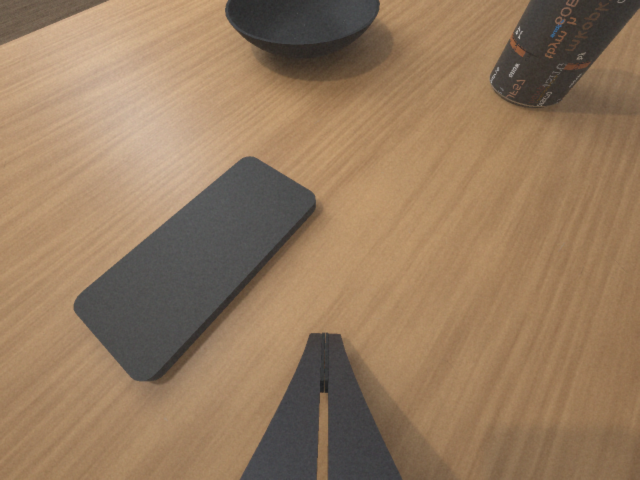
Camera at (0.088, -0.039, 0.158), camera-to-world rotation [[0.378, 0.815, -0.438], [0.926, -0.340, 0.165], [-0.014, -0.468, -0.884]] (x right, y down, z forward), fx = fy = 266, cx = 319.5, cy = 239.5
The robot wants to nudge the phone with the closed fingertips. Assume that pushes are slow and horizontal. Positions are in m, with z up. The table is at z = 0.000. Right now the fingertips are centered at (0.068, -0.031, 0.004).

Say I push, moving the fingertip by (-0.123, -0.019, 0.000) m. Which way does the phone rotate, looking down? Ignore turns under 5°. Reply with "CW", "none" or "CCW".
CCW

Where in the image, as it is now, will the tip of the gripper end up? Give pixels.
(237, 185)

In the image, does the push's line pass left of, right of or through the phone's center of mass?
Right of it

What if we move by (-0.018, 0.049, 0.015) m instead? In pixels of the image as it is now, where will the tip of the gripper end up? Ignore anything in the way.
(393, 267)

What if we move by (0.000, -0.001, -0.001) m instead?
(324, 338)

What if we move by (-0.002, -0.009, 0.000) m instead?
(309, 340)

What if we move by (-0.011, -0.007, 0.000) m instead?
(306, 323)
